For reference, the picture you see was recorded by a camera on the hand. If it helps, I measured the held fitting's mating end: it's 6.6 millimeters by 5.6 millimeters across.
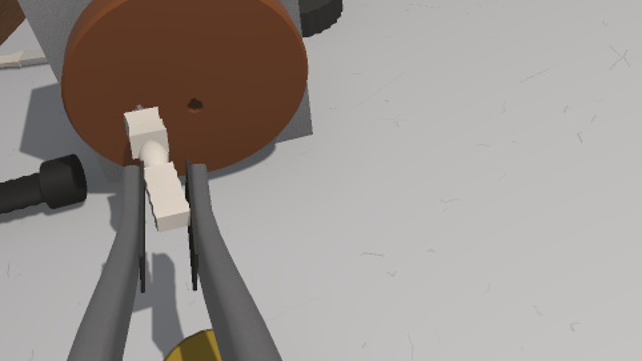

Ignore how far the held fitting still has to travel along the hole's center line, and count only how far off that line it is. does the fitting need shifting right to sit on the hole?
yes
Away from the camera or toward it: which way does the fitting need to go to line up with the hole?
away
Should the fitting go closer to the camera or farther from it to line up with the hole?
Farther
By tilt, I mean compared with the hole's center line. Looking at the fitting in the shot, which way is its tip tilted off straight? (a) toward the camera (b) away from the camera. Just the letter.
b
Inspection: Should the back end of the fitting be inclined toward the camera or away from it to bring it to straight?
The back end should be inclined 11° away from the camera.
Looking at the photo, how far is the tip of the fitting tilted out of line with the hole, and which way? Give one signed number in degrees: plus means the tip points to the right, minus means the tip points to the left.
-8°
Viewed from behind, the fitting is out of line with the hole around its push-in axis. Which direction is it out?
Clockwise
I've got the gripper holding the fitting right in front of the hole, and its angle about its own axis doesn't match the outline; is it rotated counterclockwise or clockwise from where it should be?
It's rotated 10° clockwise from where it should be.
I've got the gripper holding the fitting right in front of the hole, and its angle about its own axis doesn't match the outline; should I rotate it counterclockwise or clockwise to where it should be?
Rotate it 10° counterclockwise.
